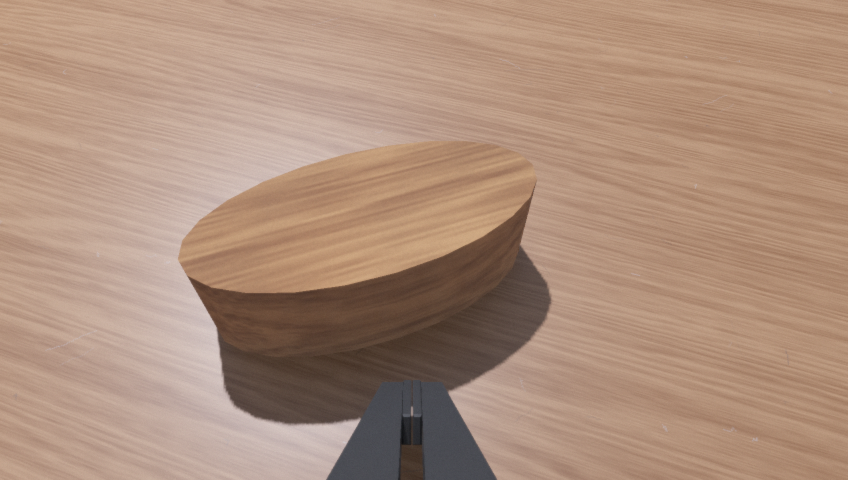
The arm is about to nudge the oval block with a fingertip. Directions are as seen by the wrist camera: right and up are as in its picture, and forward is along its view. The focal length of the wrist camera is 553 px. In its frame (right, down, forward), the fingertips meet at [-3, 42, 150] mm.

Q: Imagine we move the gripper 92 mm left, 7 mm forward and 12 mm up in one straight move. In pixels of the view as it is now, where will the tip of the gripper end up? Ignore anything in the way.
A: [89, 343]

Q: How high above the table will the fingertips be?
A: 8 mm

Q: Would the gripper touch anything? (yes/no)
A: no
